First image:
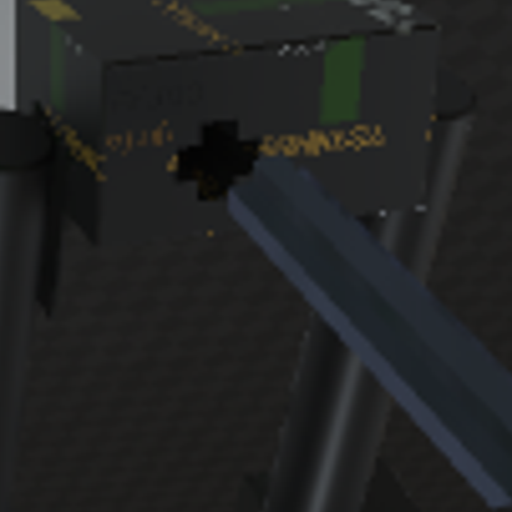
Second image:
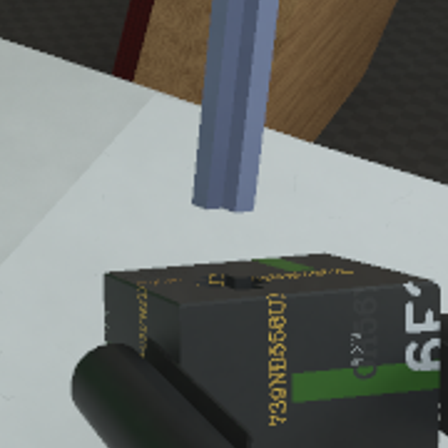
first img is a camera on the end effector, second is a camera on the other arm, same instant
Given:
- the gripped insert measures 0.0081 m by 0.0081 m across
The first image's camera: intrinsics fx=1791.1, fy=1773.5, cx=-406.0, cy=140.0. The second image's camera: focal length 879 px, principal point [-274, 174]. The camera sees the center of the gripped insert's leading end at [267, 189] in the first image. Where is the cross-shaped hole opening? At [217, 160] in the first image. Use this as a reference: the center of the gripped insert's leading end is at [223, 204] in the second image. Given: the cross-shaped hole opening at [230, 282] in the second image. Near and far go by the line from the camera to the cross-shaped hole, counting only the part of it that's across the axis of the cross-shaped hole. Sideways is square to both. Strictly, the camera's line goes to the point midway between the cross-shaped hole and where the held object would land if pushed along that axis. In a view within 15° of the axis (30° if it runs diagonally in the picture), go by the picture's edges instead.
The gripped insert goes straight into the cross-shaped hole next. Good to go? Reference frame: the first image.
Not yet. Tilt the gripped insert's rear end 4.9° toward the top of the picture and 7.3° nearer to the camera, pivoting on its tip. Turn it 8.2° clockwise, as seen from its rear end. Move the gripped insert 1.0 mm toward the bottom of the picture and 1.0 mm further from the camera. Then guide it straight in.
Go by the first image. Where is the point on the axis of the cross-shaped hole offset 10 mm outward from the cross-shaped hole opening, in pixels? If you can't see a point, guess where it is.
[261, 197]
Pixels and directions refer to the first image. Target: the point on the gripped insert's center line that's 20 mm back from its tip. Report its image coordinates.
[373, 302]
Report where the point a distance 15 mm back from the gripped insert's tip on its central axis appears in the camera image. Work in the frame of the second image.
[234, 103]
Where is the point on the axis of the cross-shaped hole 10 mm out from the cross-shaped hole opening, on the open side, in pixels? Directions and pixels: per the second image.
[229, 214]
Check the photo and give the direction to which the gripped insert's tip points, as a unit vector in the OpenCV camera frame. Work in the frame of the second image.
[0.03, 0.97, 0.25]
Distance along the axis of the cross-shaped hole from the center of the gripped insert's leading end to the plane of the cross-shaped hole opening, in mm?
11.3 mm
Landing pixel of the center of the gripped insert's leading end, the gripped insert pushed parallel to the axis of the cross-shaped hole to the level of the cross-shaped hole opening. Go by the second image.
[224, 280]
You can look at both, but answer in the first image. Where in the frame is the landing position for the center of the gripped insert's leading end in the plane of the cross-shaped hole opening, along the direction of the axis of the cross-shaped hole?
[217, 148]
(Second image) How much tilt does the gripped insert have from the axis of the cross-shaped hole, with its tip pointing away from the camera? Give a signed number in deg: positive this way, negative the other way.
6.3
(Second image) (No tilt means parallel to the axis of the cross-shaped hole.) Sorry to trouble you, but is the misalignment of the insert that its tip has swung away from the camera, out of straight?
Yes
